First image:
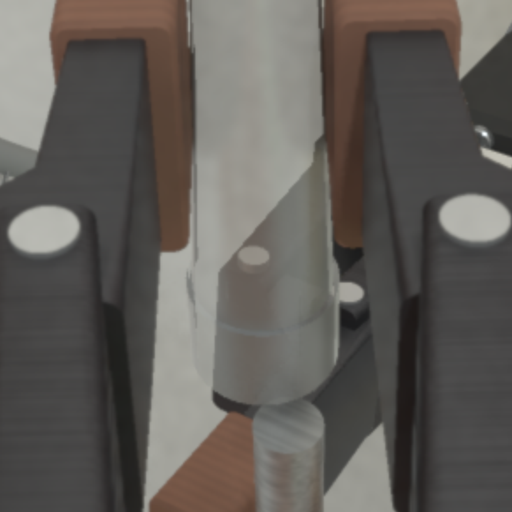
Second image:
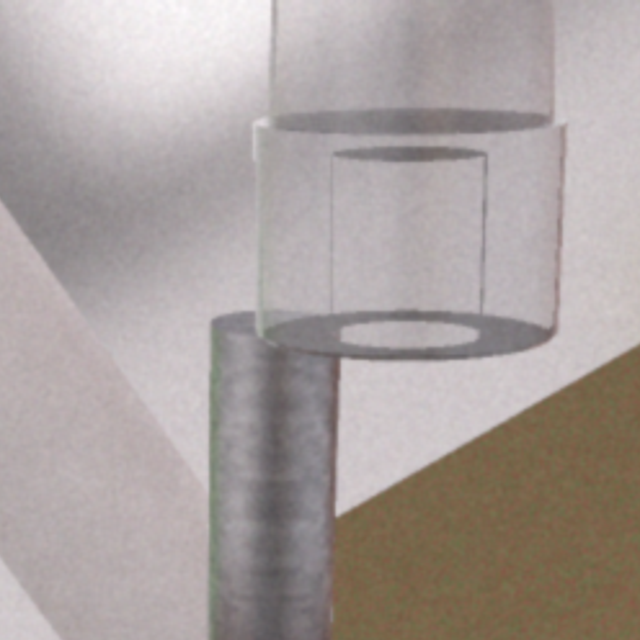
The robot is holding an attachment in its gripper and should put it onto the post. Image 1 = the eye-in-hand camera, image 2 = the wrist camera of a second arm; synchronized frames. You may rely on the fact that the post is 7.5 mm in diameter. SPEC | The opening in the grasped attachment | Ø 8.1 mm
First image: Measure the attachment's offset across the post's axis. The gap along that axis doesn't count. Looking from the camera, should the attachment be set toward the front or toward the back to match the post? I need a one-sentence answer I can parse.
It should be set toward the front.
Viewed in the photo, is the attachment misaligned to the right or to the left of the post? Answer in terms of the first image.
Left
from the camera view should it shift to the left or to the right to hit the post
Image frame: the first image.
to the right
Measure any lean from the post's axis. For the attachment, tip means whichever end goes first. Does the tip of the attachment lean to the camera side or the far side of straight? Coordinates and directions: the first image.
It leans to the far side, by 2°.
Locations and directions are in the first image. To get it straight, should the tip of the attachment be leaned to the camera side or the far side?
Lean it 2° to the camera side.
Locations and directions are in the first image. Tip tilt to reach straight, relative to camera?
2° toward the camera.
